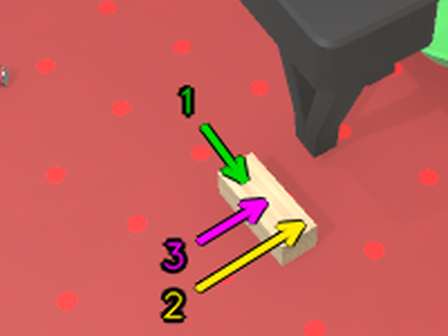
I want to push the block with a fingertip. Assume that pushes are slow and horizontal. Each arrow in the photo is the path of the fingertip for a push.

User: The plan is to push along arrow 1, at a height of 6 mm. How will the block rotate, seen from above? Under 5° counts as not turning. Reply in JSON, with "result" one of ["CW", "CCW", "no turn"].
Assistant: {"result": "no turn"}
